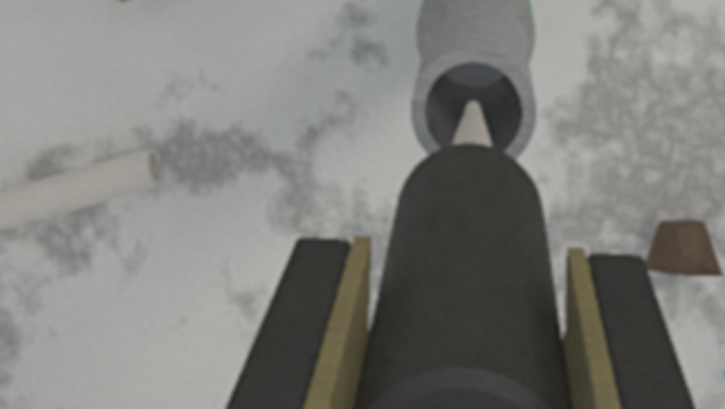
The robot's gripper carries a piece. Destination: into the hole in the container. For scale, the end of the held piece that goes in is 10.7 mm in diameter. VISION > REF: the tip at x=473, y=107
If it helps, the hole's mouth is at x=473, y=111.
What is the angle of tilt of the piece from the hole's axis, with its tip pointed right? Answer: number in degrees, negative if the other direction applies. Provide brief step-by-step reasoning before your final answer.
Tip at x=473, y=107
50 mm back along its center line: x=469, y=220
If it were straight, that would be at x=469, y=220
The difference has a component of 0.3 px left
At about 7.95 px/mm, that's 0.3 / 7.95 = 0.0 mm
Its back end leans asin(0.0 / 50) = 0° that way
Final answer: 0

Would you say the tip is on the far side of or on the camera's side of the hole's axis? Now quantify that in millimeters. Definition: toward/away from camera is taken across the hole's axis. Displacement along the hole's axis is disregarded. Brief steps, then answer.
Tip at x=473, y=107, hole at x=473, y=111
Gap along the axis ≈ 1.3 mm
Pushed straight in, it lands at x=473, y=105
Its miss has a component of 5.9 px towards the camera
Scale that way ≈ 5.84 px/mm
Offset = 5.9 / 5.84 = 1.0 mm
Final answer: camera's side, 1.0 mm
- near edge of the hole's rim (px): x=474, y=62
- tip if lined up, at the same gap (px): x=473, y=113
